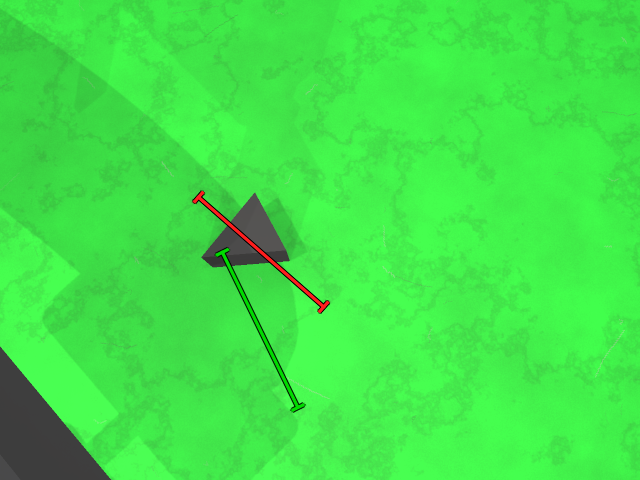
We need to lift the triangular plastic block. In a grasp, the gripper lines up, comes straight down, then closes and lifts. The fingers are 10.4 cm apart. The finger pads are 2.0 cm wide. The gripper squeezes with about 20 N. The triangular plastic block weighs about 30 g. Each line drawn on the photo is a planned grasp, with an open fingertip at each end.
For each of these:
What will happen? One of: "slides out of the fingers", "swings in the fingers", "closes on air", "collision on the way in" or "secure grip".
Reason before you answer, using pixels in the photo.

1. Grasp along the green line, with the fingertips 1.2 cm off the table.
Open fingertips: (222, 252) and (297, 407)
Way in: a finger hits the triangular plastic block at (229, 236).
Answer: collision on the way in
